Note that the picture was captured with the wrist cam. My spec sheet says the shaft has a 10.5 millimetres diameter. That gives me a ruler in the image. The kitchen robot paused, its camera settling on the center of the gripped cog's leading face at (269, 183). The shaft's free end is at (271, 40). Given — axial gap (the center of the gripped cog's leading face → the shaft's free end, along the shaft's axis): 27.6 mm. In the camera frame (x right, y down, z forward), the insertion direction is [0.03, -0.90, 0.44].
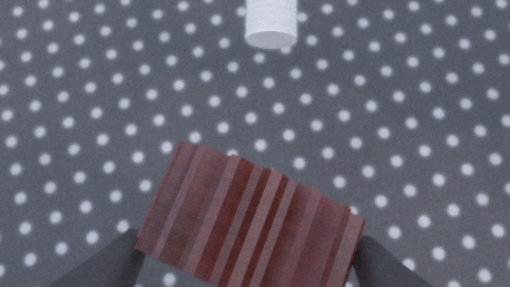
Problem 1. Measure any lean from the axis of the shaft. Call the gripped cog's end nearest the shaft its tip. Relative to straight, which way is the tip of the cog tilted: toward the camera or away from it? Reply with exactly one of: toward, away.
toward

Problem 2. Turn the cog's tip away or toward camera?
away
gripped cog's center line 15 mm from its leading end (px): (240, 260)

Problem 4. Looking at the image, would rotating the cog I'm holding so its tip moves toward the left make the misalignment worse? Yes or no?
No

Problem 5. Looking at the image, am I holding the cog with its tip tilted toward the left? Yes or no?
No
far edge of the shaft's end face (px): (271, 48)
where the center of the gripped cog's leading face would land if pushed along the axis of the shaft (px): (271, 48)

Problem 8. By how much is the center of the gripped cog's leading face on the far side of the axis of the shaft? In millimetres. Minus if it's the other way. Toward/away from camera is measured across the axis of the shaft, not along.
+5

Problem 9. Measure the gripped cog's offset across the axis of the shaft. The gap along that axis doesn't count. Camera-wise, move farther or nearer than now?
Nearer
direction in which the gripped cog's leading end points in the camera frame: [0.38, -0.85, 0.37]
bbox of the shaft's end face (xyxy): [245, 31, 296, 48]
